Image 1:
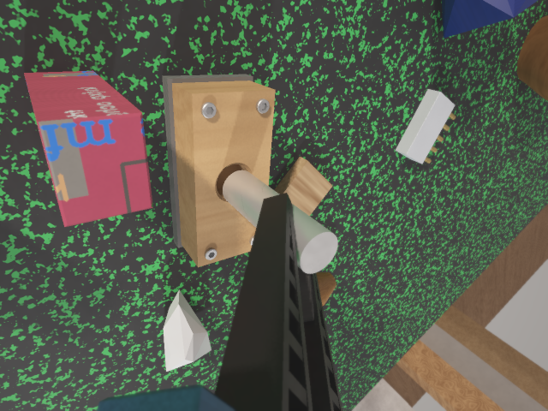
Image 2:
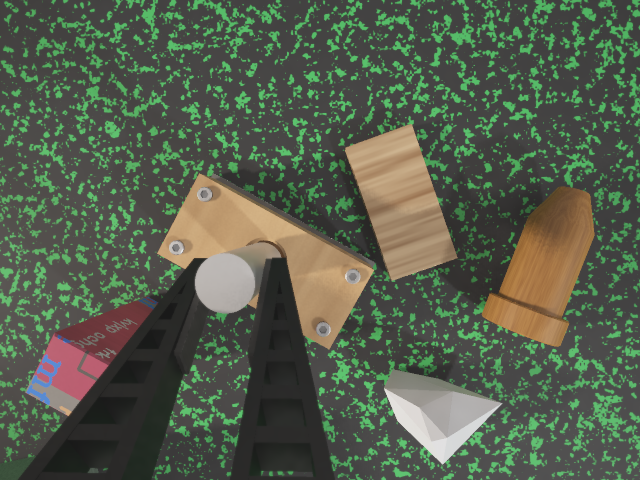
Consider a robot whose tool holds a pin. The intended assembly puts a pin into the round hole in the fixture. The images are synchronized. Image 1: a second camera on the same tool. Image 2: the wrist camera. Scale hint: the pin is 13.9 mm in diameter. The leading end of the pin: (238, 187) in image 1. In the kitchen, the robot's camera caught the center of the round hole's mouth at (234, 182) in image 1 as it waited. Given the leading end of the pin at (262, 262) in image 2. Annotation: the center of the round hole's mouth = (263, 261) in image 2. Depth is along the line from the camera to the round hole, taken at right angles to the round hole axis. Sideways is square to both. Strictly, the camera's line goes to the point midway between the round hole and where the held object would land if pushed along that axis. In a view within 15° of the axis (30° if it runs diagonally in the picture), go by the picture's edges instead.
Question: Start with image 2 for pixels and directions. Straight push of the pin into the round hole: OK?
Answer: Yes. It's lined up and straight, so guide it straight in.
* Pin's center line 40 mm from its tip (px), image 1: (301, 238)
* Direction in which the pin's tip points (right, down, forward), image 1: [-0.54, -0.43, 0.72]
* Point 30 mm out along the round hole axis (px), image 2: (245, 271)
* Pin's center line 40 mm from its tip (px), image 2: (234, 278)
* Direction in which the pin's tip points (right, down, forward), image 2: [0.04, -0.05, 1.00]
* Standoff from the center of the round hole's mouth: 0.0038 m
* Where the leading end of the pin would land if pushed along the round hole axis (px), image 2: (263, 261)
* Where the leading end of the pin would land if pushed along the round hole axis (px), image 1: (234, 183)

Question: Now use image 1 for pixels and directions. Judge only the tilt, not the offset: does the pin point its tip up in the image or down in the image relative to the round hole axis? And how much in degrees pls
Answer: 0.0 degrees
